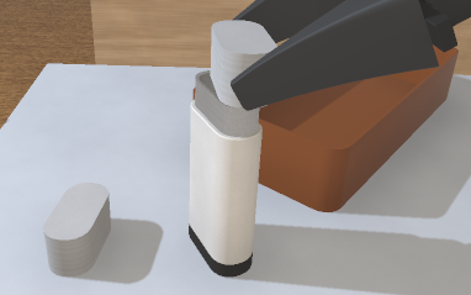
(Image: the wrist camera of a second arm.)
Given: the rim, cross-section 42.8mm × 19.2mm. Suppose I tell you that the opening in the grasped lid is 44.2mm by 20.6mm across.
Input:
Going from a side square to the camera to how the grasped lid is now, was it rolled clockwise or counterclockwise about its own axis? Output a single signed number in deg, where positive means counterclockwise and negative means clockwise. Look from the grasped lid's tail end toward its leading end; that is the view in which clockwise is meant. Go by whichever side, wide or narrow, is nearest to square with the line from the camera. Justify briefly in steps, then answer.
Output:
Across its leading end, its midline runs from (214, 87) to (265, 85)
Square to the camera, that would run from (213, 85) to (266, 87)
So it's rolled about 12° counterclockwise
=> 12

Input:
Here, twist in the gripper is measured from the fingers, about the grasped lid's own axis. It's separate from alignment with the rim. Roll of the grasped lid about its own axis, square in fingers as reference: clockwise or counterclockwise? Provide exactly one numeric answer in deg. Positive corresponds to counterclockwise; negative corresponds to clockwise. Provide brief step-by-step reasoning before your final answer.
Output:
Across its leading end, its midline runs from (214, 87) to (265, 85)
Square in the fingers, that would run from (214, 87) to (265, 85)
So it's rolled about 0°
=> 0

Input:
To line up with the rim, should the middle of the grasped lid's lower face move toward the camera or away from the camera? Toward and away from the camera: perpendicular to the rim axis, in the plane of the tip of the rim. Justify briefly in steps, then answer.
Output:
Leading end at (240, 86), rim at (226, 87)
Gap along the axis ≈ 3.2 mm
Pushed straight on, it lands at (239, 92)
Its miss has a component of 4.5 px toward the camera
Scale that way ≈ 0.92 px/mm
Offset = 4.5 / 0.92 = 4.9 mm
=> Away

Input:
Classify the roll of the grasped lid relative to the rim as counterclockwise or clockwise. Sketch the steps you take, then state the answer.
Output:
Across its leading end, its midline runs from (214, 87) to (265, 85)
Matched to the rim, that would run from (216, 90) to (262, 82)
So it's rolled about 18° clockwise
=> Clockwise

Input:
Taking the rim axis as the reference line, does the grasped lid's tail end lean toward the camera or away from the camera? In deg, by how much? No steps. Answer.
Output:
Away, 2°

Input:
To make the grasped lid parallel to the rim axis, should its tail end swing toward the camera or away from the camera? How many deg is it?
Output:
Toward, 2°

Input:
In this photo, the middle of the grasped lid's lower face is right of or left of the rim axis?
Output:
Right

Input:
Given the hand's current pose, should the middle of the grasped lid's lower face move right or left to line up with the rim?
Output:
Left

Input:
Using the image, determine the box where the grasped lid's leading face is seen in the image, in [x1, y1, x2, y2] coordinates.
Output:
[210, 67, 272, 109]

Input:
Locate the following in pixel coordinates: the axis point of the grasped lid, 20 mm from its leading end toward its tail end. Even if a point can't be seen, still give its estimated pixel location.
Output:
(242, 45)

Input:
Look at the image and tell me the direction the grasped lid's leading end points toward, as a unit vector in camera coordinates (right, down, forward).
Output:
[-0.05, 0.91, 0.42]

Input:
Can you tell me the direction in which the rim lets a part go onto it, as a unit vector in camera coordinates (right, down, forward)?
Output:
[-0.05, 0.89, 0.45]

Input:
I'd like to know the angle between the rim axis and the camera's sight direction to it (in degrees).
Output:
65°

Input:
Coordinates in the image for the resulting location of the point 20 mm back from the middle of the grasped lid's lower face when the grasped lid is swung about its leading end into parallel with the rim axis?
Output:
(242, 45)

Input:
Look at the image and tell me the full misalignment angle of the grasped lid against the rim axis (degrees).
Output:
2°
